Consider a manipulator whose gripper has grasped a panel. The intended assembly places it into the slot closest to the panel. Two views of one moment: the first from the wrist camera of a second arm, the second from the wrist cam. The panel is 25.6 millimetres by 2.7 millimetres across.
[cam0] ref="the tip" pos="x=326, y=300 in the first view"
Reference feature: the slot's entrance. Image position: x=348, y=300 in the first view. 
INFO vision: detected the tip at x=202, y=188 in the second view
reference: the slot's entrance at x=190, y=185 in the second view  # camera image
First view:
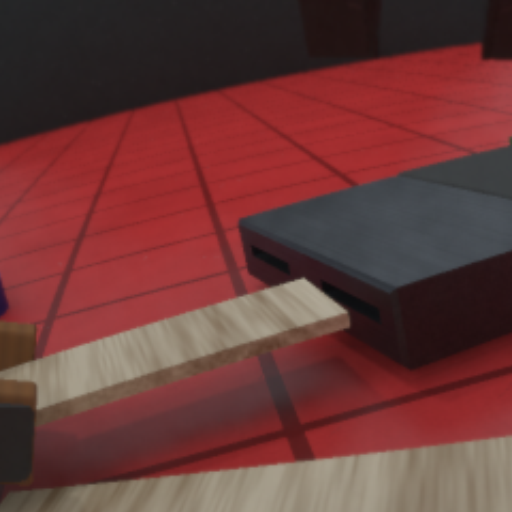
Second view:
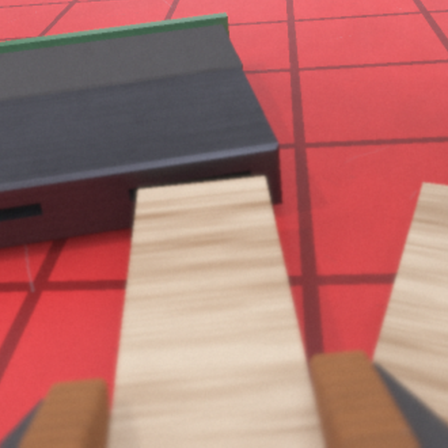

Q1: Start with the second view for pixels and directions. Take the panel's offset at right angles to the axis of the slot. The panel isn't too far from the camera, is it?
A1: No, it isn't.

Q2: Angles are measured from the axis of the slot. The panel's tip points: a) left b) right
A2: b

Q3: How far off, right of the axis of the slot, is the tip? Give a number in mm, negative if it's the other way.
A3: 2.2

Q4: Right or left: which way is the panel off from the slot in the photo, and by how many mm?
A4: Right, 2.2 mm
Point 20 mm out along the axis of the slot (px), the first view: x=250, y=333
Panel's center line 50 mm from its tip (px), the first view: x=60, y=382
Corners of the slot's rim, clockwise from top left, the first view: x=320, y=279, x=378, y=308, x=381, y=324, x=323, y=293
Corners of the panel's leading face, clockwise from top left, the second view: x=138, y=189, x=264, y=175, x=265, y=187, x=140, y=200
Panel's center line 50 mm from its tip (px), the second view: x=212, y=385
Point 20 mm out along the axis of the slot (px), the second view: x=202, y=241
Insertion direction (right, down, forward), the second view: [-0.14, -0.37, 0.92]
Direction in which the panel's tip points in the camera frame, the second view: [-0.05, -0.38, 0.92]
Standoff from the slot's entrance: 5.1 mm
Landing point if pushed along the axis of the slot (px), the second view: x=199, y=175
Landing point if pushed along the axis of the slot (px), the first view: x=351, y=292
